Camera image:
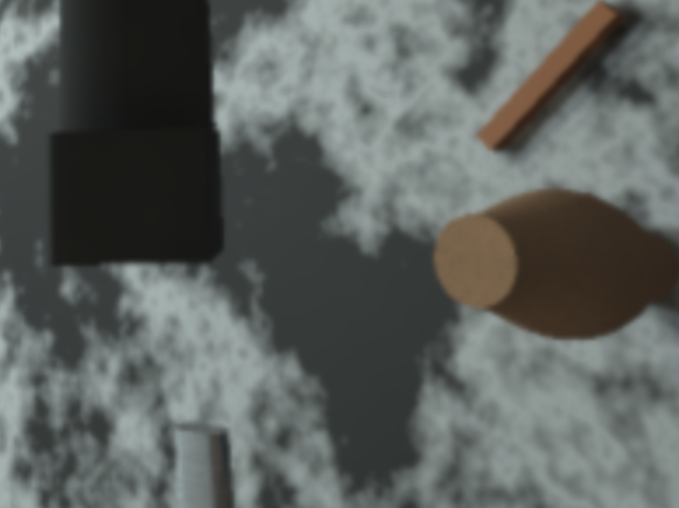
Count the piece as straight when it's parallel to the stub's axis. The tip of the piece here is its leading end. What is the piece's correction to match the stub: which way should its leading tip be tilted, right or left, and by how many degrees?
Right, 2.1 degrees
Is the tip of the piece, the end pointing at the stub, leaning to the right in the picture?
No
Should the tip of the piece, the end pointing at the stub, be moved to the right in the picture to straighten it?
Yes
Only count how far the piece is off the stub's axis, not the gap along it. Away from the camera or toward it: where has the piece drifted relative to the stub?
Toward it
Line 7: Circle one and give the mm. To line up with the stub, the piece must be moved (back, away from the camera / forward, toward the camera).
Back, away from the camera, 4.0 mm
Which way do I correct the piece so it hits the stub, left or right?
right
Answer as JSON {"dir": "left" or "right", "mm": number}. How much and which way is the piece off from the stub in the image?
{"dir": "left", "mm": 5.4}
